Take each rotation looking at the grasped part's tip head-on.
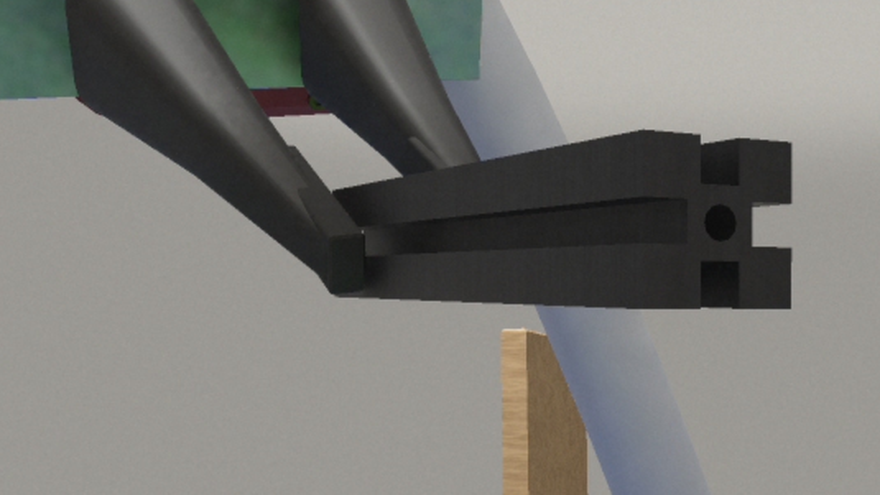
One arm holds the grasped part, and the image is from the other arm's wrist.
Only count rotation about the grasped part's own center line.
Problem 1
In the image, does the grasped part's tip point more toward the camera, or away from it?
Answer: Toward

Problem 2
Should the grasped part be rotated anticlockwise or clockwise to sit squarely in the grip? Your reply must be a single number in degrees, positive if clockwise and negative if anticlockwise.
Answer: -8
